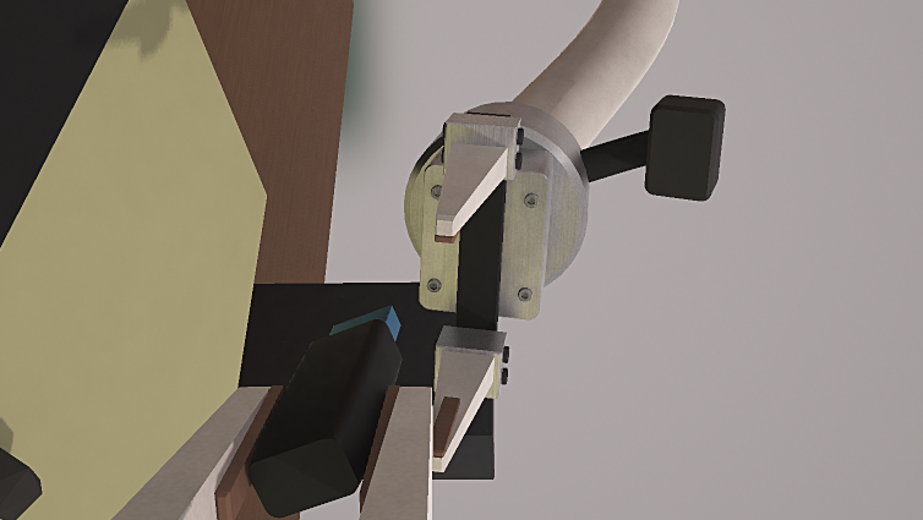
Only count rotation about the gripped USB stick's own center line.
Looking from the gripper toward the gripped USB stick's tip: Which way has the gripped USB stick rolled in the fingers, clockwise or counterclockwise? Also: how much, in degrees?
21 deg counterclockwise
